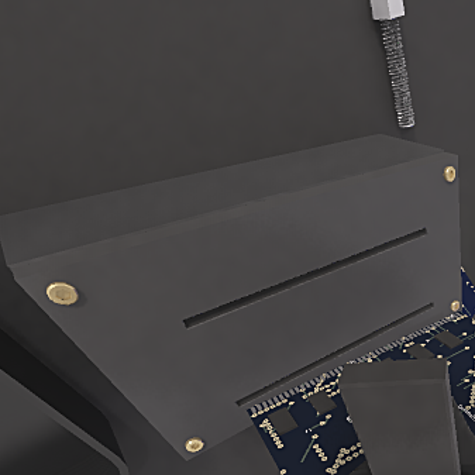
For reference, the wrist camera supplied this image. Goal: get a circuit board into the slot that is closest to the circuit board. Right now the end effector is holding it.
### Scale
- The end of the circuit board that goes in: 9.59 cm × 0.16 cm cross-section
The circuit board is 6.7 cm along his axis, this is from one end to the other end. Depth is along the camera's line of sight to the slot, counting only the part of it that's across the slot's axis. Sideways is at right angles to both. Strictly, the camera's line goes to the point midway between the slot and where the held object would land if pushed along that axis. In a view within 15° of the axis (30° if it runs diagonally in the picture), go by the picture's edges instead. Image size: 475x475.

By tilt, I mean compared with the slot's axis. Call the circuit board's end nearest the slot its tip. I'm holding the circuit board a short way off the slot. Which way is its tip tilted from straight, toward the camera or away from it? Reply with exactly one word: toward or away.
away
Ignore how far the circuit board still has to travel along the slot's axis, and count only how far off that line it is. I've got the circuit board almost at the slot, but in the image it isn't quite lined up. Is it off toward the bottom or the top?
top
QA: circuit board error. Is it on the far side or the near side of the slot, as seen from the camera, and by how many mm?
Near side, 3.6 mm
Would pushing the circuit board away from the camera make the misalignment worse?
No
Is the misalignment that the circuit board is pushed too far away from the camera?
No
